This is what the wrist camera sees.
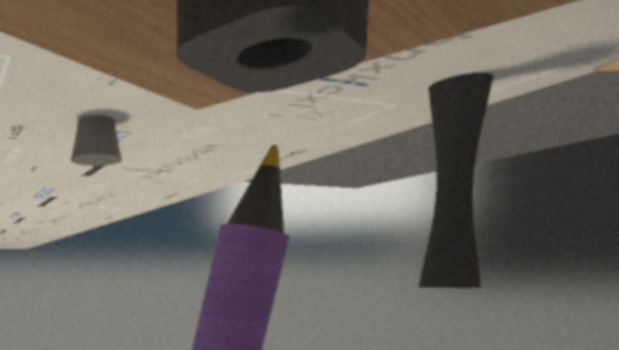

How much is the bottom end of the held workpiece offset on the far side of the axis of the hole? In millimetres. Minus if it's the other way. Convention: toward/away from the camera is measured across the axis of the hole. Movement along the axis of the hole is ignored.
-3.2
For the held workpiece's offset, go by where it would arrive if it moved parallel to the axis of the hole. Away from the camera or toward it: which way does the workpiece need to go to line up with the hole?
away
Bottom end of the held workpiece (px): [274, 145]
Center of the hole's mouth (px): [273, 55]
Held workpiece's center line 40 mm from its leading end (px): [233, 321]
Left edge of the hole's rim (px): [237, 60]
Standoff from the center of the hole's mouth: 20.7 mm
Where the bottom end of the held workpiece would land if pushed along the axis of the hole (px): [277, 48]
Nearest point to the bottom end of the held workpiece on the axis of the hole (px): [271, 149]
